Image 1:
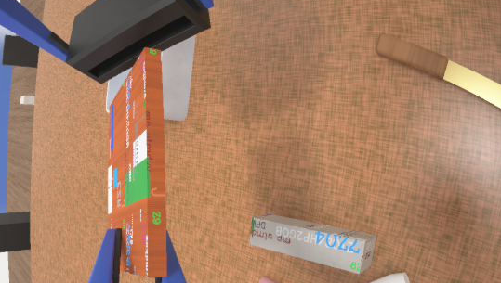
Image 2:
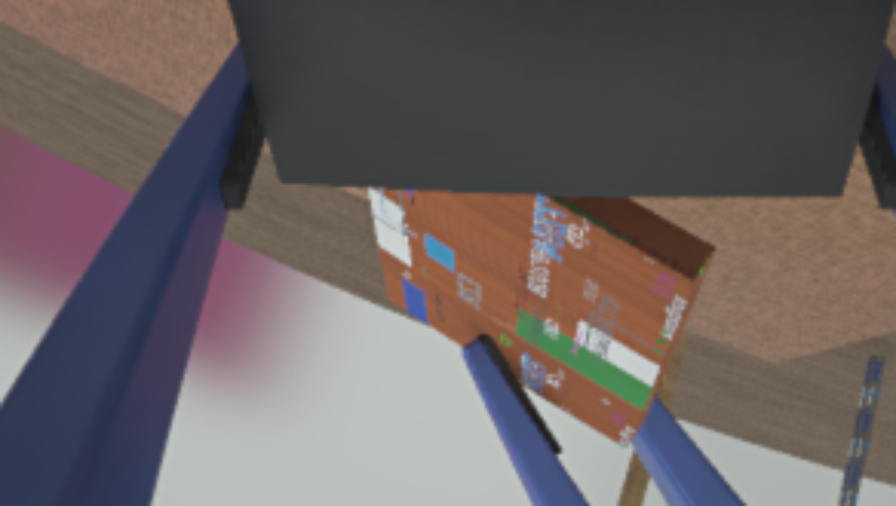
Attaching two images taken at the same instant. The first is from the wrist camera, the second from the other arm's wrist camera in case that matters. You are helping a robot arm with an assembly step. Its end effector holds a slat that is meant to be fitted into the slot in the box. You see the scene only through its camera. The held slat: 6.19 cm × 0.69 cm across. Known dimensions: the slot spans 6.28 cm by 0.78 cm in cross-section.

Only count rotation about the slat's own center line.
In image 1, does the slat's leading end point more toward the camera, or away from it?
away
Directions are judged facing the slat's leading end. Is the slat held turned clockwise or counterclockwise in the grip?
counterclockwise
